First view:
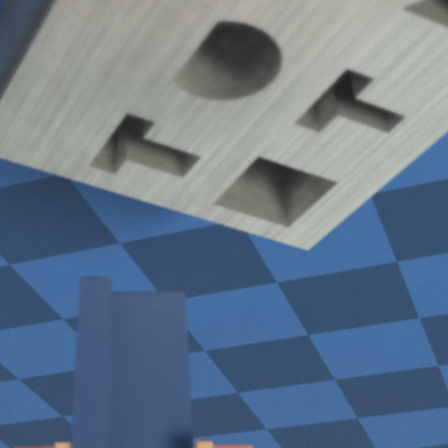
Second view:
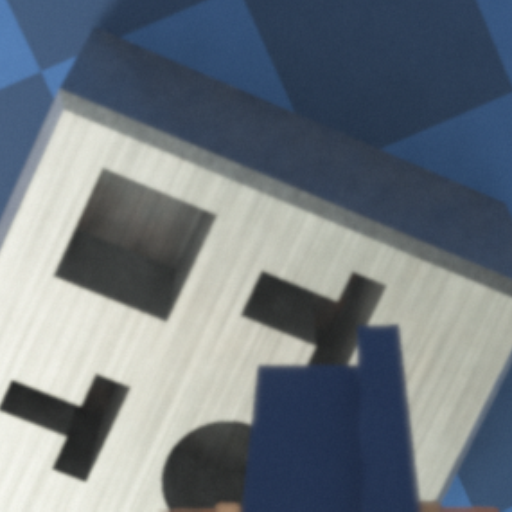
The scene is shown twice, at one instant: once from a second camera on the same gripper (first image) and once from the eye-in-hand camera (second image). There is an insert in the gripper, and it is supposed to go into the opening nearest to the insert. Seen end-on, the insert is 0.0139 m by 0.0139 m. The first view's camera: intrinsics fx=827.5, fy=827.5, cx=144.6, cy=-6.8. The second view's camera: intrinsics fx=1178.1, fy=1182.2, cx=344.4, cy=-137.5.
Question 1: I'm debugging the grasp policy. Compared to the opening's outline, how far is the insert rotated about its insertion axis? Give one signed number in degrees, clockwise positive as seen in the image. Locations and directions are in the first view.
-25°
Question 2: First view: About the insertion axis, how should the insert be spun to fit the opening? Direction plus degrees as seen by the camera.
CW 25°
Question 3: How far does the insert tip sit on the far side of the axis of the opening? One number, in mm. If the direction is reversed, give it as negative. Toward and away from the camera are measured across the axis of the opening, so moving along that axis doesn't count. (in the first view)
+3.9
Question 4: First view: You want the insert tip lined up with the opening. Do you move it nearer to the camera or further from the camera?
Nearer
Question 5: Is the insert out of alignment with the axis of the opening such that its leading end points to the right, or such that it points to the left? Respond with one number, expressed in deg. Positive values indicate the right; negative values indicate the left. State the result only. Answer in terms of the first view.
-3
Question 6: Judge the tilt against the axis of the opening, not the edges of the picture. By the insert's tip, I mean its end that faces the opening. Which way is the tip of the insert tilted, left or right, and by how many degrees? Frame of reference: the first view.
Left, 3 degrees
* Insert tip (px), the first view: (133, 299)
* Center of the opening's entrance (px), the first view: (150, 154)
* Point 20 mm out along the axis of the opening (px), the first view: (146, 275)
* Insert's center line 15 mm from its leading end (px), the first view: (133, 416)
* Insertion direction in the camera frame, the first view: [0.03, -0.67, 0.74]
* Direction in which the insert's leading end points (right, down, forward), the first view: [-0.01, -0.68, 0.73]
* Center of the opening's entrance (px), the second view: (306, 315)
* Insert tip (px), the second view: (328, 389)
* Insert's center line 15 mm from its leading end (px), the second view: (328, 486)
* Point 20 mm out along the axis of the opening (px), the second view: (311, 417)
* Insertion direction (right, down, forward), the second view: [-0.06, -0.13, 0.99]
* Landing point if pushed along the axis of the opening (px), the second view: (320, 284)
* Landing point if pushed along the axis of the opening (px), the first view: (139, 169)
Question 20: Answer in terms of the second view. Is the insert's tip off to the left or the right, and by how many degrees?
The right, 2°
